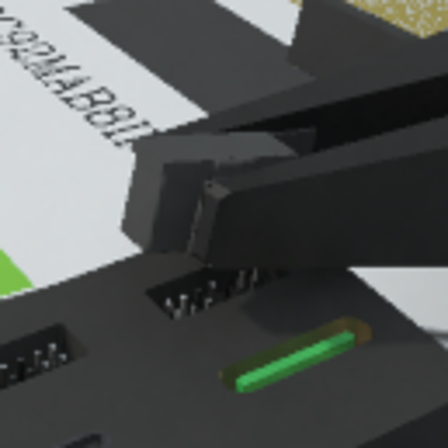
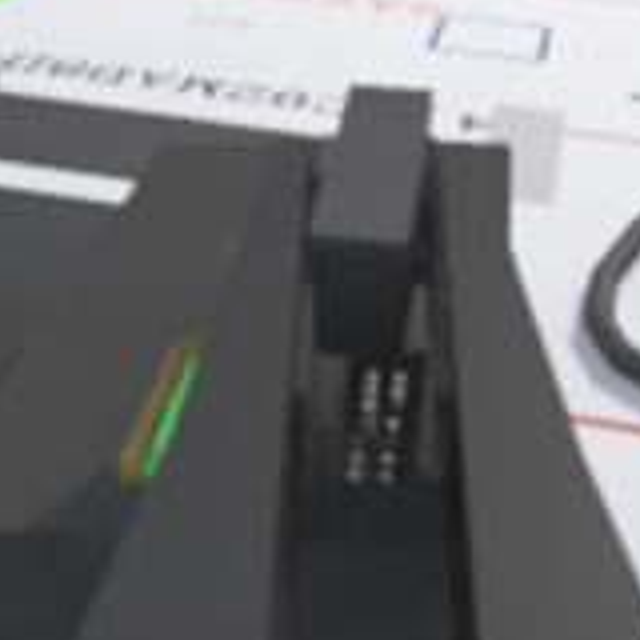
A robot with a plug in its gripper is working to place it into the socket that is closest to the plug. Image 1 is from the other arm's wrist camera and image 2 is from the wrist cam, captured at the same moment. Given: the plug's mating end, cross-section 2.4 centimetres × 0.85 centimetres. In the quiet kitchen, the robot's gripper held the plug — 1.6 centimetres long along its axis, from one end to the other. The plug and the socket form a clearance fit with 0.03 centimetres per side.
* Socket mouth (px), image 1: (219, 282)
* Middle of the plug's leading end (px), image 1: (194, 236)
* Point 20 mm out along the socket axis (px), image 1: (227, 181)
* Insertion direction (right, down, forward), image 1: [-0.03, 0.78, 0.63]
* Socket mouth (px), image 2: (377, 410)
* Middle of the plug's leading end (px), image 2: (375, 278)
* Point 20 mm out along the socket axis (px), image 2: (370, 230)
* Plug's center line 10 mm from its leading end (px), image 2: (375, 202)
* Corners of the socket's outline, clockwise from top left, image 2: (347, 348), (429, 349), (413, 484), (317, 481)
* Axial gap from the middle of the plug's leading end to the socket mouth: 11.8 mm
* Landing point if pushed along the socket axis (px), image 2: (379, 379)
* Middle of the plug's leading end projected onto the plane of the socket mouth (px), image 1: (190, 294)

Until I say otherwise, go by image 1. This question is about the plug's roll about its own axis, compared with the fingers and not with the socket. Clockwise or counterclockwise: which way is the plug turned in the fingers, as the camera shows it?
clockwise

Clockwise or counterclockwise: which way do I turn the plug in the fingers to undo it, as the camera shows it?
counterclockwise

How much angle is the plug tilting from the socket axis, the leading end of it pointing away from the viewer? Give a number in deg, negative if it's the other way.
-12

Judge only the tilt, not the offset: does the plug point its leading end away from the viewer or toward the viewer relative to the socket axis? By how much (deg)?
12° toward

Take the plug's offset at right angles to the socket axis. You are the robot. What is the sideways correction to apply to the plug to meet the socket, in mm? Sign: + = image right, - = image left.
+4.5 mm

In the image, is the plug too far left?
Yes

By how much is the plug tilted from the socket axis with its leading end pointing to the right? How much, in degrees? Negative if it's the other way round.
-9

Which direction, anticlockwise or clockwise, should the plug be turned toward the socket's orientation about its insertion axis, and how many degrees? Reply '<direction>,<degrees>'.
anticlockwise,2

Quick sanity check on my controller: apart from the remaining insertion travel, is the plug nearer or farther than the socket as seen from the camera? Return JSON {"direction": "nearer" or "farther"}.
{"direction": "nearer"}

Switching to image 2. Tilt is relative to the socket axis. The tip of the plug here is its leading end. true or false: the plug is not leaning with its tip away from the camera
false
